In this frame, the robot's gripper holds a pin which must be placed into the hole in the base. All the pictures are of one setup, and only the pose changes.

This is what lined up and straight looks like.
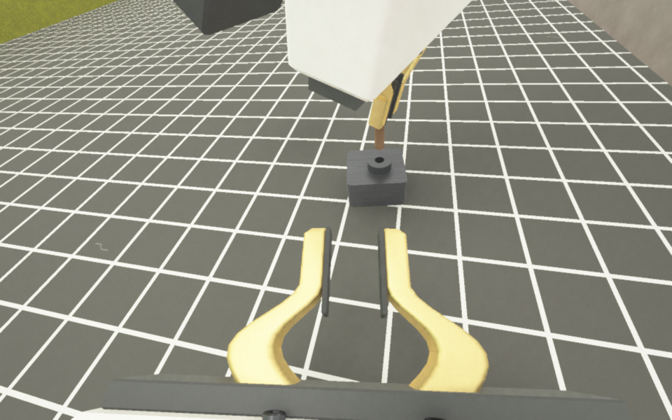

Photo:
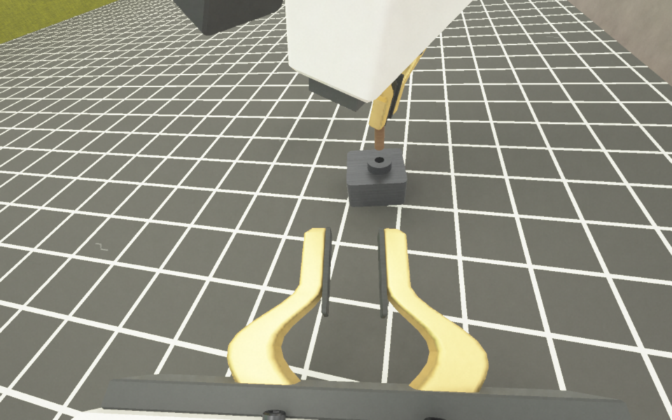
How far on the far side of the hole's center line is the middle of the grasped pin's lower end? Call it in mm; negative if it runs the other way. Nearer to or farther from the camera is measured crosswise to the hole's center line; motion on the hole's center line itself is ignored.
+0.1

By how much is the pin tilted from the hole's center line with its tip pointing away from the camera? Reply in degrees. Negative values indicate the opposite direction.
0

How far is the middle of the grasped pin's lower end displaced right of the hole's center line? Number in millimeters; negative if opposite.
-0.1

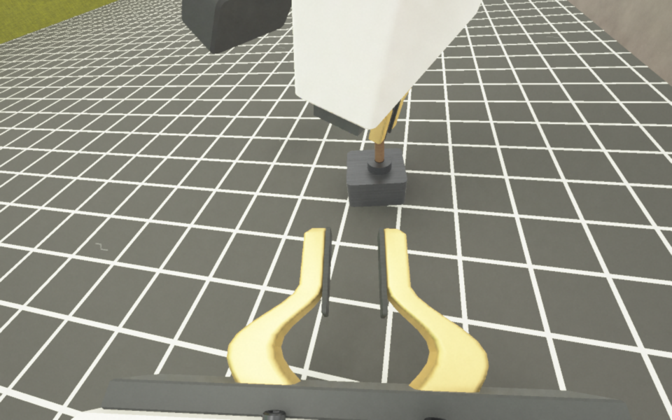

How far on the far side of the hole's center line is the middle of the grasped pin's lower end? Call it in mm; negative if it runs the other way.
0.0

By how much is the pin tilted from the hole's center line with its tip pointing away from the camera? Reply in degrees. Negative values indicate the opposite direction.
0

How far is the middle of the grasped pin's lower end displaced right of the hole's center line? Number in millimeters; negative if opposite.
0.0

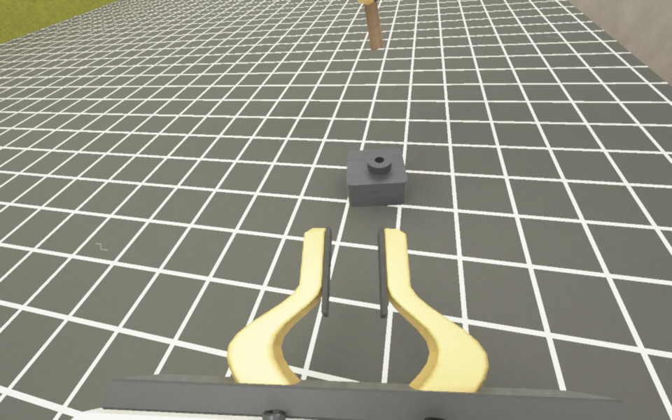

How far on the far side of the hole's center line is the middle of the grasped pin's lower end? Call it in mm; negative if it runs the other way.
+0.6

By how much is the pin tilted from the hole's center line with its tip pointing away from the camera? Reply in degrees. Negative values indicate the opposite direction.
-18

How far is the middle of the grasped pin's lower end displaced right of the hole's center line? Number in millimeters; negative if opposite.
-1.3

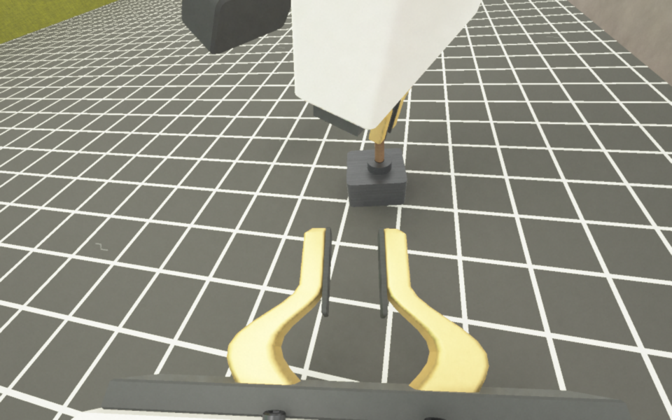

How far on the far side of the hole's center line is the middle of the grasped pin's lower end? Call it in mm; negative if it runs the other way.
0.0

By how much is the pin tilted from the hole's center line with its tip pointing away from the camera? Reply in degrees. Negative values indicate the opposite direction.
0

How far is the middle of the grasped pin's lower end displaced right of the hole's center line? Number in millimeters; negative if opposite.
0.0

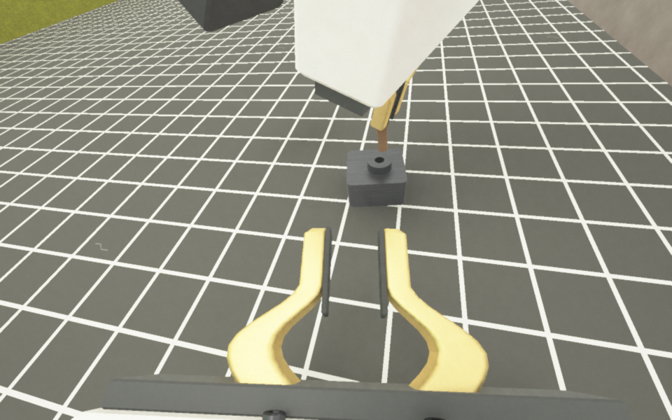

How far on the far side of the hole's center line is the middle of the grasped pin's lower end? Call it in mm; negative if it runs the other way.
-1.0

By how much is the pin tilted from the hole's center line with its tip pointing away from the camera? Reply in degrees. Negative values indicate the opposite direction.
-3

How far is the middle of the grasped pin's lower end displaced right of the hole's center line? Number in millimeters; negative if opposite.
+2.2
